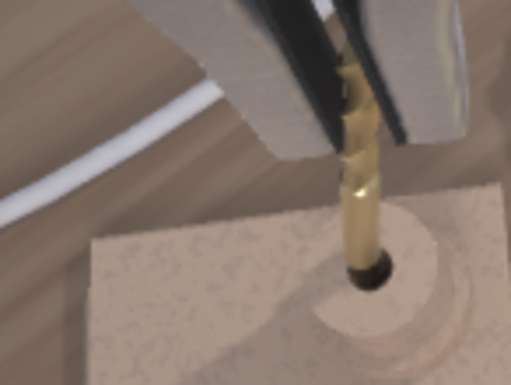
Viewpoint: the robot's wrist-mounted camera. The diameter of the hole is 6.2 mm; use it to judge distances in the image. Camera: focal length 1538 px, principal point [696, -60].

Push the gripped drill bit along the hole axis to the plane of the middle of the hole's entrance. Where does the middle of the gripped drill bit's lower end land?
[362, 254]
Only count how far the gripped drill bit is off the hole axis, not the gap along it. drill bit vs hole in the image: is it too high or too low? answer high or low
high
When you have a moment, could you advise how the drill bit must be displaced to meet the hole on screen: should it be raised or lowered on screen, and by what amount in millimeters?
Lowered, 2 mm
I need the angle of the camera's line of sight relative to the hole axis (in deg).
17
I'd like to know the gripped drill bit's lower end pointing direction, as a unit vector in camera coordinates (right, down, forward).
[-0.17, 0.50, 0.85]
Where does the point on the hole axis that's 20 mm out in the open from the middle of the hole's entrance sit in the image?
[339, 233]
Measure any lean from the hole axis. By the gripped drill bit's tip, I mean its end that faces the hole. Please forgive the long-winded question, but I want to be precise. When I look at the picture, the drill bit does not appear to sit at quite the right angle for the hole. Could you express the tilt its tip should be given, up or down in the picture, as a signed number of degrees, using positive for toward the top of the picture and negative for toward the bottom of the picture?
+6°
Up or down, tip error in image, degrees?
Down 6°
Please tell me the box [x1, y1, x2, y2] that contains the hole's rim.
[347, 245, 393, 291]
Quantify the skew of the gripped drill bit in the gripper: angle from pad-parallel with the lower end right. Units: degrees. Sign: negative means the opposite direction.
-11
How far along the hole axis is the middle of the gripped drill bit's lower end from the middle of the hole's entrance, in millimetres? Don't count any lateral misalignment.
1 mm
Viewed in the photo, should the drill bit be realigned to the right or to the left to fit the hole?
Right
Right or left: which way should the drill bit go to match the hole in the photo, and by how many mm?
Right, 1 mm
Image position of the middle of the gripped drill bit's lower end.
[362, 253]
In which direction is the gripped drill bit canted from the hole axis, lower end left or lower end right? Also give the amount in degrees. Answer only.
10 degrees left
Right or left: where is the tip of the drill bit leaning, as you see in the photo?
left
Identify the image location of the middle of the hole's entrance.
[370, 268]
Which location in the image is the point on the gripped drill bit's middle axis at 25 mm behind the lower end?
[360, 187]
